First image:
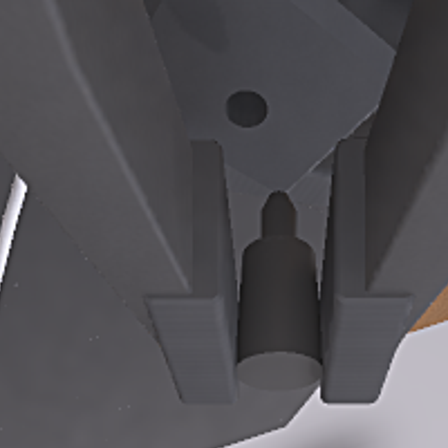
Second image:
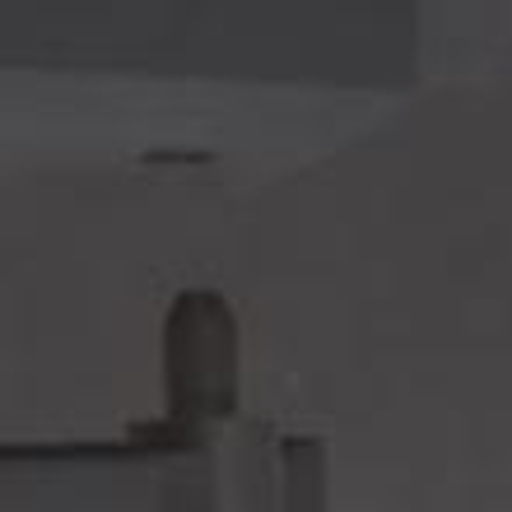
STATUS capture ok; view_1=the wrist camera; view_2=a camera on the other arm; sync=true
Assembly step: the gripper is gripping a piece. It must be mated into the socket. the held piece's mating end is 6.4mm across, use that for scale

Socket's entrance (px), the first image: [246, 109]
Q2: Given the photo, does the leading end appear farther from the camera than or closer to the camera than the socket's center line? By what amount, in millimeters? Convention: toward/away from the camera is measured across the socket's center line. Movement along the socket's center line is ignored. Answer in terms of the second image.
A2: 6.9 mm closer
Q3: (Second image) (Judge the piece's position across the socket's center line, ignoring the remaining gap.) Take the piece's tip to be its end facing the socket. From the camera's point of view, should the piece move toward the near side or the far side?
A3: Toward the far side.
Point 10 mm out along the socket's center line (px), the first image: [246, 166]
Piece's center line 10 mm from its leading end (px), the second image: [201, 411]
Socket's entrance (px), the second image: [179, 157]
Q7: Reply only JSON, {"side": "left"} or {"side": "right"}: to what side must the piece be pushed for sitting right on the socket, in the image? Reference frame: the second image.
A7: {"side": "left"}
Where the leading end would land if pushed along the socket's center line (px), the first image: [278, 132]
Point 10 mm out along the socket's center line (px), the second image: [178, 273]
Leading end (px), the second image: [198, 292]
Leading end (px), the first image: [278, 198]
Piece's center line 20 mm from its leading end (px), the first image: [278, 312]
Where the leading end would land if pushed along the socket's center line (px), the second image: [200, 143]
